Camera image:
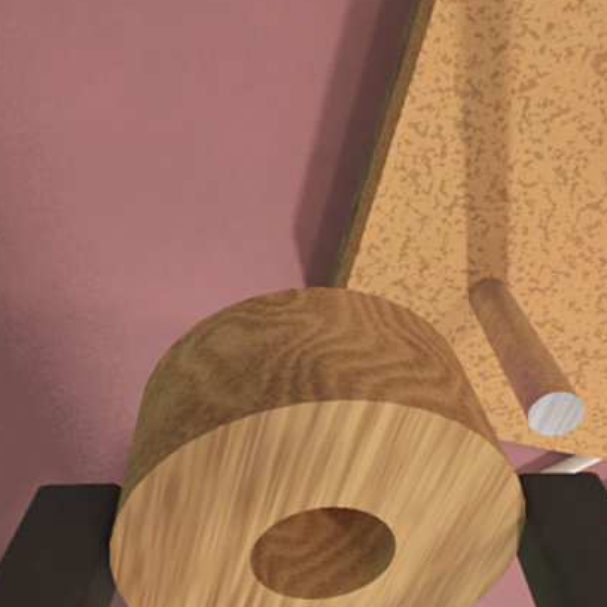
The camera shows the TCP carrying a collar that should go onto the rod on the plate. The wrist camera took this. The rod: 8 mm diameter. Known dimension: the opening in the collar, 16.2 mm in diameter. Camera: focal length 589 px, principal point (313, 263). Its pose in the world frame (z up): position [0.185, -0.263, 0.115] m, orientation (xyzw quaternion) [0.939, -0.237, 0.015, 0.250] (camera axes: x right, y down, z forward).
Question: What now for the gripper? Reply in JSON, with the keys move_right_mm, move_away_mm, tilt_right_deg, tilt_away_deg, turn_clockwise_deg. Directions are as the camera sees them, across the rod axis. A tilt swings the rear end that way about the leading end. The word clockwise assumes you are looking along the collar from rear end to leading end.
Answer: {"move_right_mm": 34.1, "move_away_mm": 11.6, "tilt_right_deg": -4, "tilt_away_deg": -5, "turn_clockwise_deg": 0}

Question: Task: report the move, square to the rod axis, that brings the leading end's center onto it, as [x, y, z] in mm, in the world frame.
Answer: [31.6, -16.5, 4.9]

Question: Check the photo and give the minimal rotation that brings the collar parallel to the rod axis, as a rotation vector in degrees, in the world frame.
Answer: [-6, -3, 0]

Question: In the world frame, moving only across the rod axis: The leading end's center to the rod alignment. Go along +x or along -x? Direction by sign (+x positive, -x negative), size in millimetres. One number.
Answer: 31.6
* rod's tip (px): (556, 414)
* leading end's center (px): (307, 424)
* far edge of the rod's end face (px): (559, 434)
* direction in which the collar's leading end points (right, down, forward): [-0.10, -0.49, 0.86]
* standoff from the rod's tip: 2.7 mm
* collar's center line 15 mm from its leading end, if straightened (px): (307, 512)
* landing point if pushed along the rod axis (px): (307, 411)
